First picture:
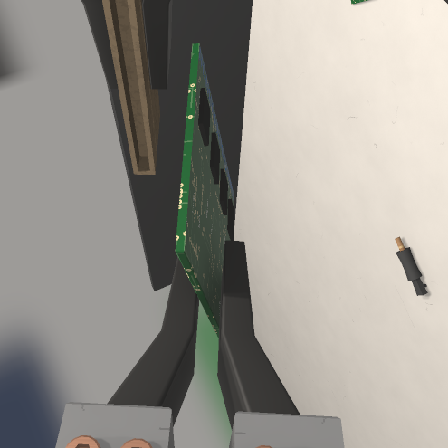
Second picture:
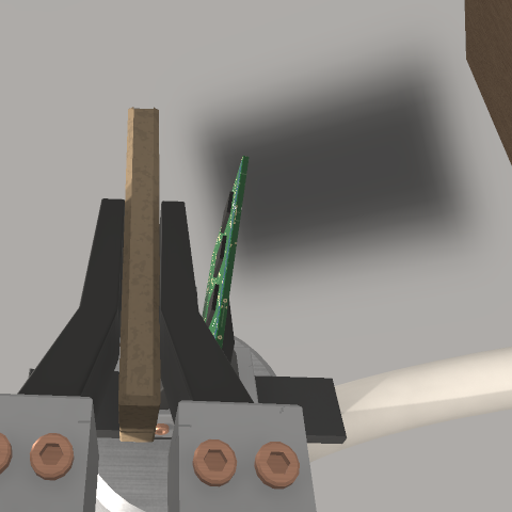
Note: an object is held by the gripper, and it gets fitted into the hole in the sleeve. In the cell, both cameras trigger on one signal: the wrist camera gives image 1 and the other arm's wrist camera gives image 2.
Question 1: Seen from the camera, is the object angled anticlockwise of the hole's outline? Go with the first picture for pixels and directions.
Yes
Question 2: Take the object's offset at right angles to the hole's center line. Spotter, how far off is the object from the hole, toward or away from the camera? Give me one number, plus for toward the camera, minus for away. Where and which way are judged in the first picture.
-9.8 mm
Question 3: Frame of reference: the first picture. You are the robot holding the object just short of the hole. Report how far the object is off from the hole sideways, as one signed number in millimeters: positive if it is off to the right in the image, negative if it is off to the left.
+22.0 mm
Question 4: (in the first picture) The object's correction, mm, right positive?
-22.0 mm
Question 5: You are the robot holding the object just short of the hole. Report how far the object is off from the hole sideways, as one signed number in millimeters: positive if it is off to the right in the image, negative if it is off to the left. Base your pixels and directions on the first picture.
+22.0 mm
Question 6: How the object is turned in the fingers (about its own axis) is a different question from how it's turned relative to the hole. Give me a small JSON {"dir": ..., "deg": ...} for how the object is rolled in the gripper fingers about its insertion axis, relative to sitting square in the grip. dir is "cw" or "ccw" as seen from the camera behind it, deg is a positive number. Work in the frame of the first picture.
{"dir": "ccw", "deg": 11}
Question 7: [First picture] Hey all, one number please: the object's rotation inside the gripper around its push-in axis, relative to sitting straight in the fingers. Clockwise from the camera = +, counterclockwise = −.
-11°
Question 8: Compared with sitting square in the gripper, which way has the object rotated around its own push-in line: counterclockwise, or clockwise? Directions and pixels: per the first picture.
It has rotated counterclockwise, by 11 degrees.
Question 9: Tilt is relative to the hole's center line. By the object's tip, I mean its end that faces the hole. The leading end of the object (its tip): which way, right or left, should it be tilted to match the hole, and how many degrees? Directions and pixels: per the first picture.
Left, 2°
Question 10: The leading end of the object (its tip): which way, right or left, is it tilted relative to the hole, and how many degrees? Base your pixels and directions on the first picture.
Right, 2°
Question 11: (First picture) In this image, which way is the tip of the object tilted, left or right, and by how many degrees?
Right, 2 degrees
